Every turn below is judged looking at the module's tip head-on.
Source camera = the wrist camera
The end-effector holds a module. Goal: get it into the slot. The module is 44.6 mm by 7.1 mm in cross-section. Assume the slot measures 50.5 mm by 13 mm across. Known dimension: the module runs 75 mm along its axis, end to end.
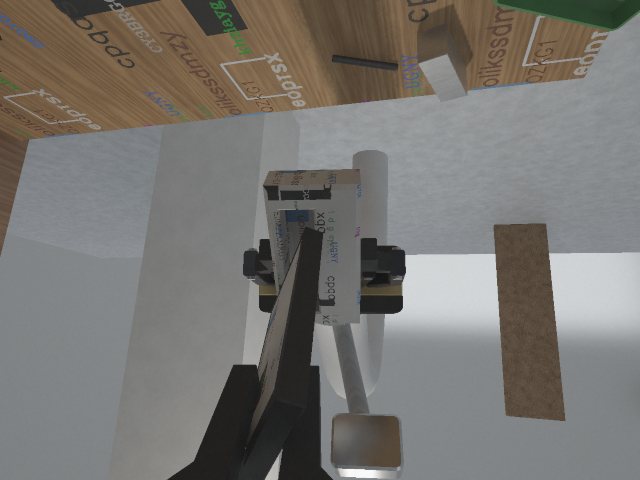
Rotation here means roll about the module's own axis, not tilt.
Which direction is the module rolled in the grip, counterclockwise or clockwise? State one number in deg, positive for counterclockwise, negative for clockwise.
23

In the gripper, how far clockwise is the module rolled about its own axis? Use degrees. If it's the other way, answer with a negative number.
-23
